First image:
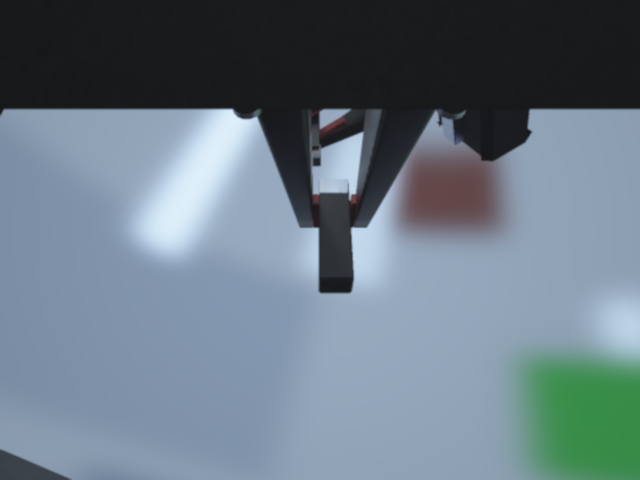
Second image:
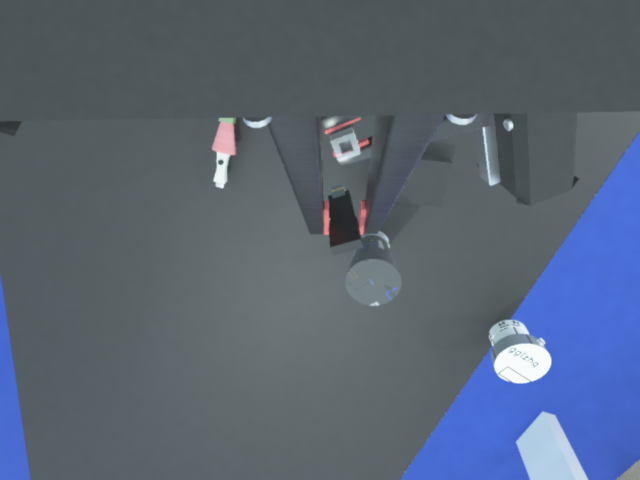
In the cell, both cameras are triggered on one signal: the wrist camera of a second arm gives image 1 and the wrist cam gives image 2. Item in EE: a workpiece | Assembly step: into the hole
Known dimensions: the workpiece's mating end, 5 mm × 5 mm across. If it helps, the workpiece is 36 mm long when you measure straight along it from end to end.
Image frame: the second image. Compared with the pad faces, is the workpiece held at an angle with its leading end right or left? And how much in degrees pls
left, 3°
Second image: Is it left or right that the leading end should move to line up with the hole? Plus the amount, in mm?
right, 5.6 mm
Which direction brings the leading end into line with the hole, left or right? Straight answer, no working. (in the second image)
right
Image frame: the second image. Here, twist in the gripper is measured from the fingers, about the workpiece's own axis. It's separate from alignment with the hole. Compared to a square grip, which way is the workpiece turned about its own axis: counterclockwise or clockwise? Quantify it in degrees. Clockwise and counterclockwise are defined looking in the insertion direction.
counterclockwise, 17°
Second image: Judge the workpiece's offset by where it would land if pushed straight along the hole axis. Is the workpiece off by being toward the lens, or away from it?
Away from the lens, 8.1 mm.
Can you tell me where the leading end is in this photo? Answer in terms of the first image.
[314, 162]
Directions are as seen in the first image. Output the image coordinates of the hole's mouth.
[333, 188]
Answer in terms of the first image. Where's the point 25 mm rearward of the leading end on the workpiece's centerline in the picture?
[315, 121]
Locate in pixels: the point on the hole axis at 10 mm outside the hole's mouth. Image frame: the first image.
[332, 168]
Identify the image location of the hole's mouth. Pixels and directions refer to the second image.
[345, 147]
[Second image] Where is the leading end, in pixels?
[338, 190]
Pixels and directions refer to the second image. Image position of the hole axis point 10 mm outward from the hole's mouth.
[347, 158]
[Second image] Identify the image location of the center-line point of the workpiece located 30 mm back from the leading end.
[344, 235]
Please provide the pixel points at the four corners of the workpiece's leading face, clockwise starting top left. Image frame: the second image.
[330, 186], [343, 183], [346, 193], [334, 196]
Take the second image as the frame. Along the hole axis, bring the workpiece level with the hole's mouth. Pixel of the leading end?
[335, 166]
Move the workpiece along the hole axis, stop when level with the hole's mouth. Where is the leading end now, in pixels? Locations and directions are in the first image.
[314, 201]
